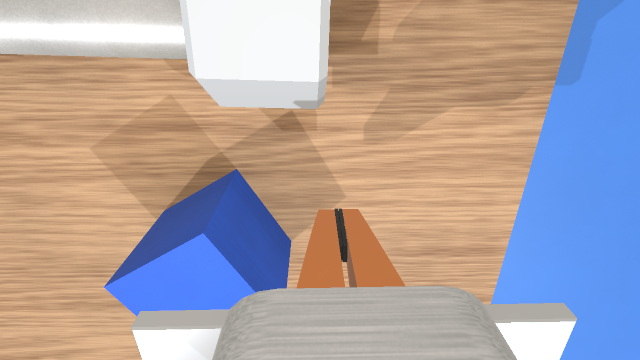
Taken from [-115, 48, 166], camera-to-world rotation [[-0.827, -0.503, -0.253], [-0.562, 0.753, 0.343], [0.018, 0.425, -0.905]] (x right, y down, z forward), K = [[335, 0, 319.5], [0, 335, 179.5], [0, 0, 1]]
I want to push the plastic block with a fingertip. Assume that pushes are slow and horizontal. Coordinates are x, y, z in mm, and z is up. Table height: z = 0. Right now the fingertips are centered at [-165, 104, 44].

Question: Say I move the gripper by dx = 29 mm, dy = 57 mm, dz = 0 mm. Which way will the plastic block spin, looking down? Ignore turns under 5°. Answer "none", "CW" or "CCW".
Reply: none

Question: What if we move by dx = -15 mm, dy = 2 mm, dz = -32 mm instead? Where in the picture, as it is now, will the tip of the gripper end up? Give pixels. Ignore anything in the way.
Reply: [356, 200]
